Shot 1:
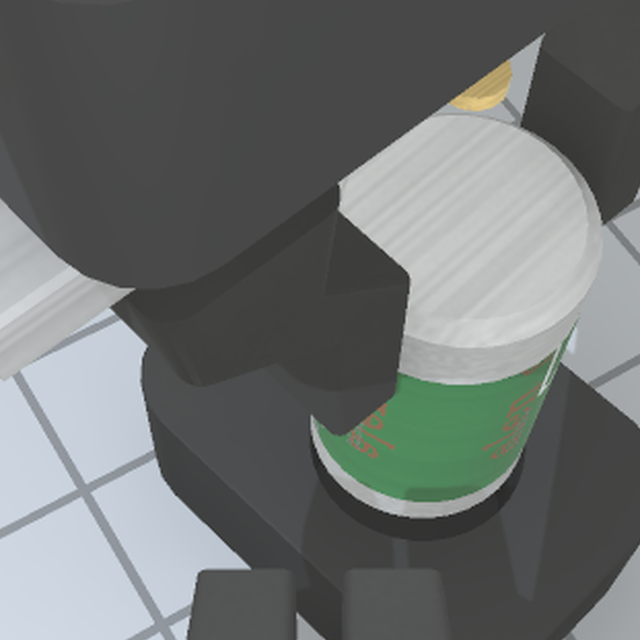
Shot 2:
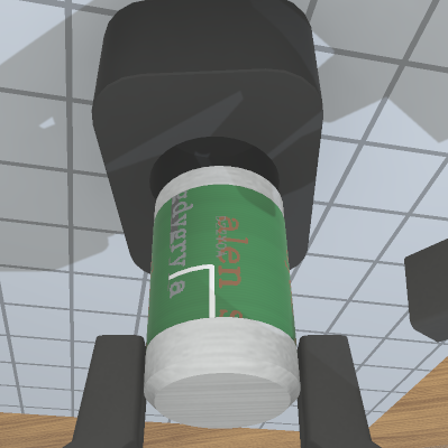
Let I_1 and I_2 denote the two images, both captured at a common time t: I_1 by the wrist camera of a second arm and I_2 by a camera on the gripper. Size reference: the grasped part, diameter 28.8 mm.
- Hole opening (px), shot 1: (417, 440)
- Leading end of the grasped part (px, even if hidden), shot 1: (416, 424)
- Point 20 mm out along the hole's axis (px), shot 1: (433, 369)
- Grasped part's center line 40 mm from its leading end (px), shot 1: (454, 258)
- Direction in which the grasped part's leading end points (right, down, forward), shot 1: [-0.03, 0.42, 0.91]
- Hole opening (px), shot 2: (214, 185)
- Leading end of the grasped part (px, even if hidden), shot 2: (219, 205)
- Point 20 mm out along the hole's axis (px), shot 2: (214, 254)
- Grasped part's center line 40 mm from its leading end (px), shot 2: (221, 363)
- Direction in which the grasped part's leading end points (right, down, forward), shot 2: [-0.02, -0.82, 0.57]
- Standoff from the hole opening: 6.1 mm
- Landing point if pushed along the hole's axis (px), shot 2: (218, 185)
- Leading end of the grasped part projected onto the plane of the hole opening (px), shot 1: (411, 444)
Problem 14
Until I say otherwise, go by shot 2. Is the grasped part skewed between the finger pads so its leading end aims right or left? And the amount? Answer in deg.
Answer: Left, 0.9°
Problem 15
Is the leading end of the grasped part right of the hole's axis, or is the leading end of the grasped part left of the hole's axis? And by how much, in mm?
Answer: Right, 1.0 mm
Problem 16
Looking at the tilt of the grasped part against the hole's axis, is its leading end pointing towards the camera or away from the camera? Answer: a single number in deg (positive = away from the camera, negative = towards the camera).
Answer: +1.0
